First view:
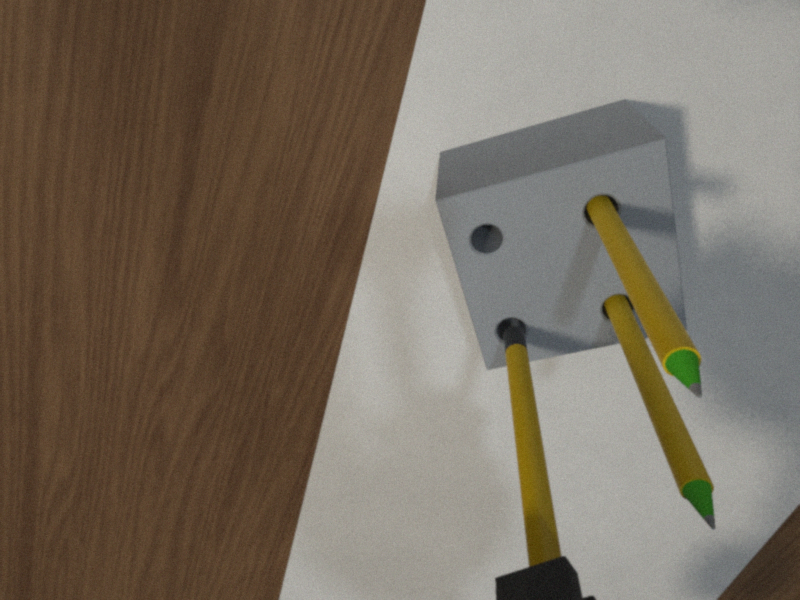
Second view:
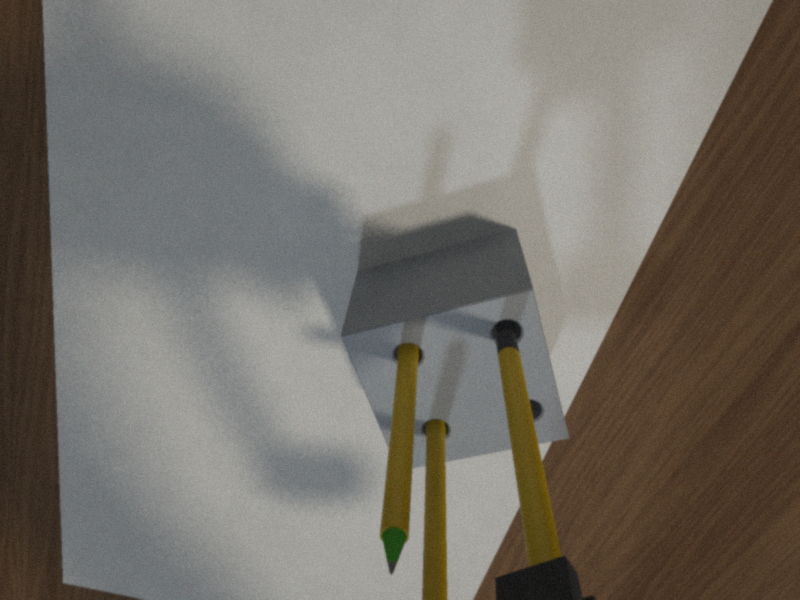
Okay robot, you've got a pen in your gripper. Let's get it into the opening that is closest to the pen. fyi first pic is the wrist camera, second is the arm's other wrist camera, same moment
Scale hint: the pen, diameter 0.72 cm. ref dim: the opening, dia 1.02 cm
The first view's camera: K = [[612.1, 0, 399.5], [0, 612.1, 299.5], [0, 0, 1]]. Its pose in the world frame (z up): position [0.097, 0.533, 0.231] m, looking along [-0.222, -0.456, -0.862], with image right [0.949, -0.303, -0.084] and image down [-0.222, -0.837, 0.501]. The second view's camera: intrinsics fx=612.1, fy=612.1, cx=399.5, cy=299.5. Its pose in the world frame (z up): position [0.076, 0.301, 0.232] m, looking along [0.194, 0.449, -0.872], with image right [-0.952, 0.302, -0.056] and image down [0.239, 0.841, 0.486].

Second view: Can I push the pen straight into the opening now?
Yes. It's lined up and straight, so guide it straight in.
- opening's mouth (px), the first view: x=511, y=331
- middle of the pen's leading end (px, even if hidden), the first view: x=513, y=333
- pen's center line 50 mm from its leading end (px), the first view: x=527, y=434
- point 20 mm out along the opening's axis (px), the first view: x=516, y=365
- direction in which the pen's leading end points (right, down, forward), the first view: [0.08, -0.50, 0.86]
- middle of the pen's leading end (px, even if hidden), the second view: x=505, y=336
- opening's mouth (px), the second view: x=506, y=333
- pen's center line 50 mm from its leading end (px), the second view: x=523, y=436
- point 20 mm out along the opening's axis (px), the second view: x=513, y=366
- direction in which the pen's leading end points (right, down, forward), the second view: [0.06, -0.49, 0.87]
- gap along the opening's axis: 0.19 cm
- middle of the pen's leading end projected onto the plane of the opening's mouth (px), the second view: x=505, y=334
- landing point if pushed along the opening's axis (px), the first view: x=513, y=330
